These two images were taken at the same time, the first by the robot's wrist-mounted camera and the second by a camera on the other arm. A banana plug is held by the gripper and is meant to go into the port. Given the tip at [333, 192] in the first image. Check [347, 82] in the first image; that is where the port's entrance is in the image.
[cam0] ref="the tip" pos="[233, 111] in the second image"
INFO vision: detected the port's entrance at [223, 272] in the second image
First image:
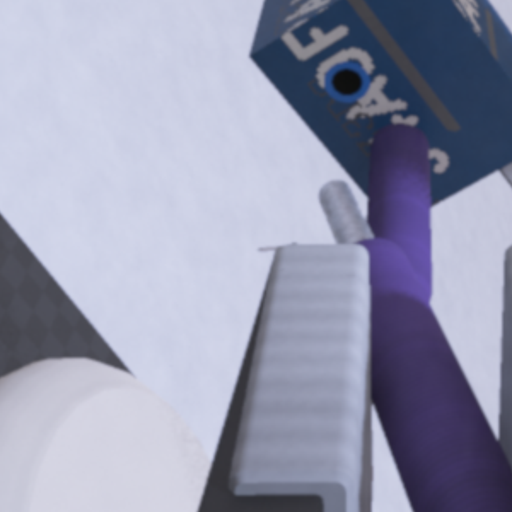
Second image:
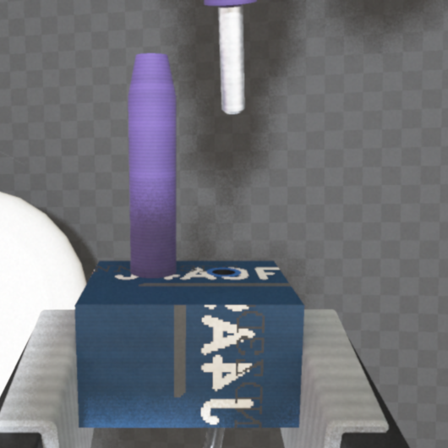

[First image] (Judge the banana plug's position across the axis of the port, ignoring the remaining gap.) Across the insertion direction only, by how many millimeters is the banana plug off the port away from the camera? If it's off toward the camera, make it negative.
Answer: -1 mm

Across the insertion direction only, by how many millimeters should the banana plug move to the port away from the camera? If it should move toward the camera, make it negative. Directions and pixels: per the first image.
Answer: +1 mm

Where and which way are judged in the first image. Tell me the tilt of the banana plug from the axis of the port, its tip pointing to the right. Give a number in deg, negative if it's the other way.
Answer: -14

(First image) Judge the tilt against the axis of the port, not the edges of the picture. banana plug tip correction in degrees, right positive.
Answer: 14
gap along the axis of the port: 0.029 m

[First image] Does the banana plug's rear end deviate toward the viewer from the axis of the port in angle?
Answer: yes

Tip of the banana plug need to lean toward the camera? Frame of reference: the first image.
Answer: Yes
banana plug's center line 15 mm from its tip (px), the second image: [230, 22]
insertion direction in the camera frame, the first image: [-0.01, -0.47, 0.88]
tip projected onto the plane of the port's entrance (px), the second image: [230, 273]
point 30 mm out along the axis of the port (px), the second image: [226, 108]
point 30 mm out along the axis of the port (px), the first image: [334, 205]
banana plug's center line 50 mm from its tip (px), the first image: [462, 490]
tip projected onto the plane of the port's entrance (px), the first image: [346, 73]

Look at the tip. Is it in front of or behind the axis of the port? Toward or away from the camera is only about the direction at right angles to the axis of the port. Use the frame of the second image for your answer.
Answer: in front

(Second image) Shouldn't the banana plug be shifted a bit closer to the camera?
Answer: No
